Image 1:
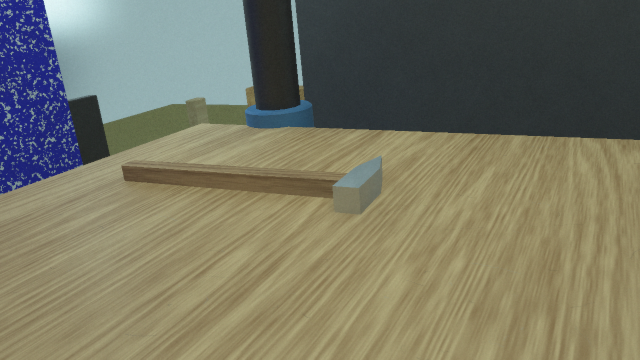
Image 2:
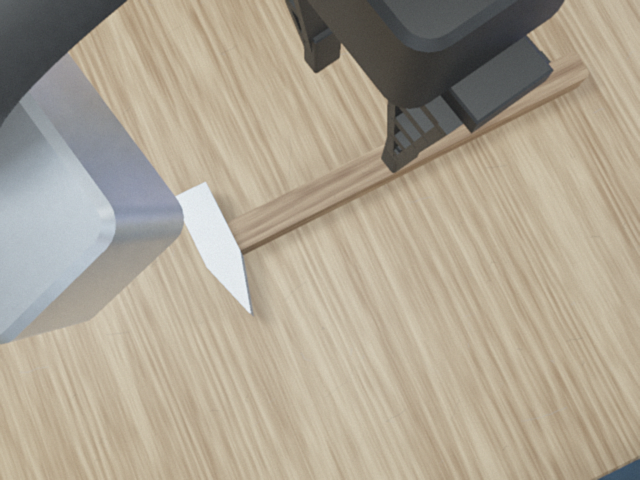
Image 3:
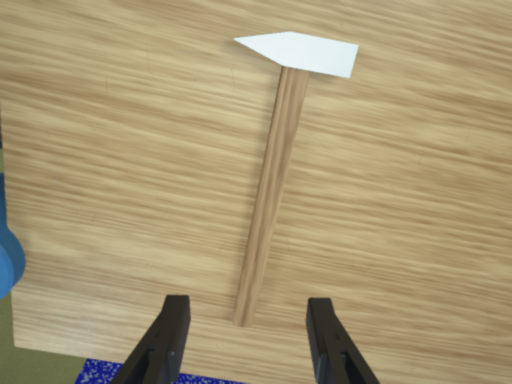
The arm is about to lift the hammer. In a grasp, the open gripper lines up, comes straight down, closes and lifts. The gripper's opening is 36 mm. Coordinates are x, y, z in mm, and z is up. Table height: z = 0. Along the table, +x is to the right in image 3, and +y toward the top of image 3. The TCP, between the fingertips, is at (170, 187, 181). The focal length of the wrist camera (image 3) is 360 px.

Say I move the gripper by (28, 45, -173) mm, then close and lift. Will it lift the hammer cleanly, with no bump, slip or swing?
Yes.

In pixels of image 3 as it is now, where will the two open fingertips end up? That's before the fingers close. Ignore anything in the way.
(266, 81) and (318, 82)

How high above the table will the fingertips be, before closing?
7 mm
